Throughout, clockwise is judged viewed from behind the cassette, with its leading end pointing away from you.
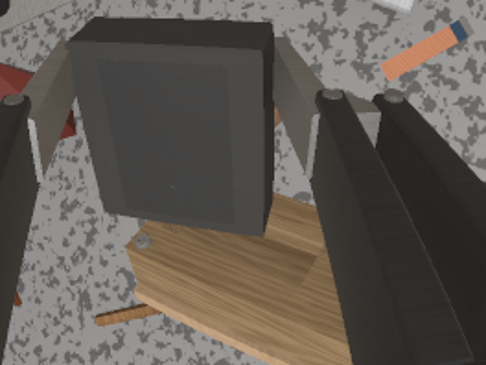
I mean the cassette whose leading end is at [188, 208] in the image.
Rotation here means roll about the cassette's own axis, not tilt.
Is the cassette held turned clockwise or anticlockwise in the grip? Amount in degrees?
clockwise, 19°

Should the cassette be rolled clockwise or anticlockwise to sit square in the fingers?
anticlockwise
